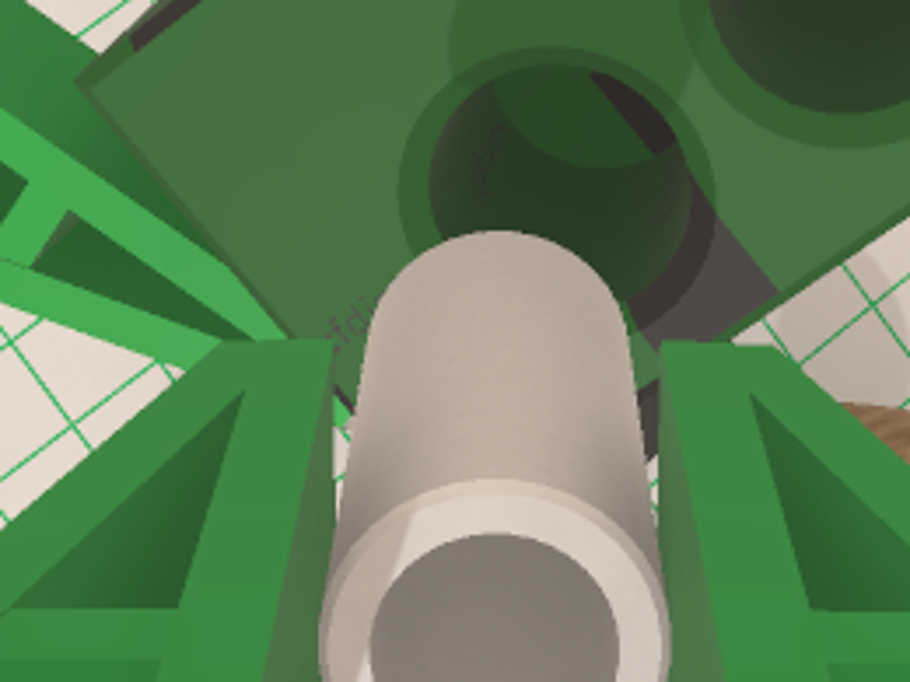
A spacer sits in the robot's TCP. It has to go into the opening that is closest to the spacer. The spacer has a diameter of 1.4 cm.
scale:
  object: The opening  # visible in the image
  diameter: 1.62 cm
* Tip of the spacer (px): (497, 357)
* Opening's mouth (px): (555, 200)
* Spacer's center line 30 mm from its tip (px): (494, 648)
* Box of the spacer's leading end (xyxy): [367, 232, 628, 481]
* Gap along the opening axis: 18 mm
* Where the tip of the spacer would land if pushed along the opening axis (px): (538, 232)
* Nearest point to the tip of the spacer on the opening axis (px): (517, 321)
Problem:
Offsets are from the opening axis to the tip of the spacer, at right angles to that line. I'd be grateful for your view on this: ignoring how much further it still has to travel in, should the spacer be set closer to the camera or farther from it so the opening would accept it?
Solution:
closer
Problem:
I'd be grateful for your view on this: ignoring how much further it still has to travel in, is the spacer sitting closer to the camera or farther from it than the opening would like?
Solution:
farther
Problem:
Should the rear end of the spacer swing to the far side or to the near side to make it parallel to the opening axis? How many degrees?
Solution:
Far side, 5.5 degrees
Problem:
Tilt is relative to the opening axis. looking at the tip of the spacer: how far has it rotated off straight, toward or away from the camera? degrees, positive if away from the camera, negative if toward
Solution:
+5.5°
